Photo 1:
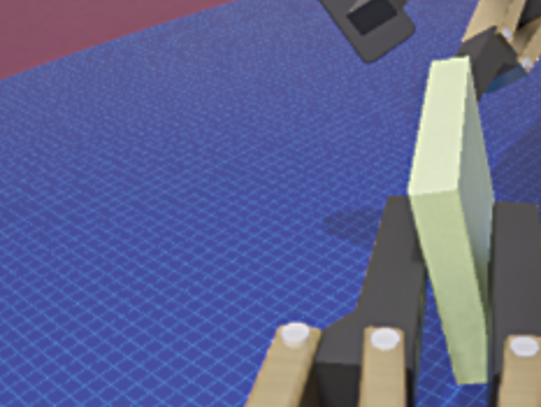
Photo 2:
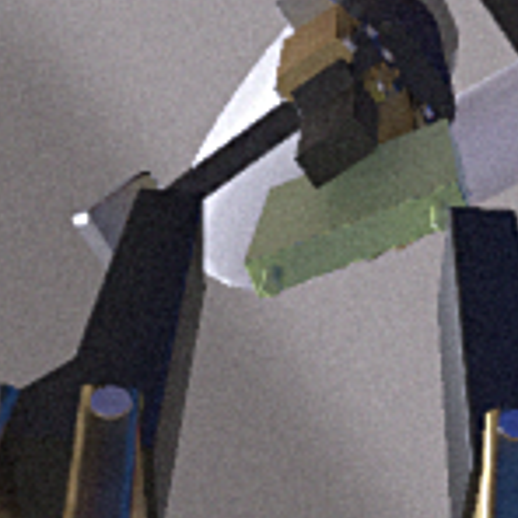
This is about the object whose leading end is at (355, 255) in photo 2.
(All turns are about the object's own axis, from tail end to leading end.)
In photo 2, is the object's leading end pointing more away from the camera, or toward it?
toward
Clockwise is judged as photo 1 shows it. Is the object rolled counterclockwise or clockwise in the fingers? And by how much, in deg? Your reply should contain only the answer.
counterclockwise, 13 degrees
